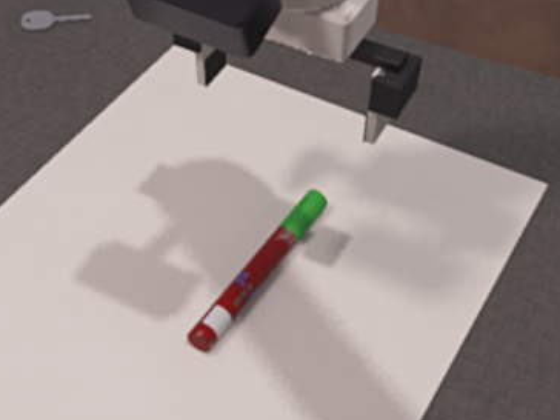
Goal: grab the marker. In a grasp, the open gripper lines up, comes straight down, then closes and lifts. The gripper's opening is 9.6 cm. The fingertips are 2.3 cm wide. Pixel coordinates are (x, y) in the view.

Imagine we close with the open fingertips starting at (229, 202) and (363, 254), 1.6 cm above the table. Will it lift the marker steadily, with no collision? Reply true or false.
false
